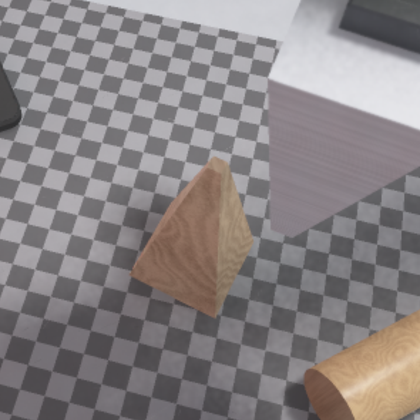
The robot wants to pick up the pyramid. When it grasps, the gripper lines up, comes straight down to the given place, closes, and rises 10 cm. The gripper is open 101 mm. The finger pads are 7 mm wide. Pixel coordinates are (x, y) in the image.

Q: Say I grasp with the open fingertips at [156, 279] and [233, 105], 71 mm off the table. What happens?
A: It's held firmly, and lifts cleanly.
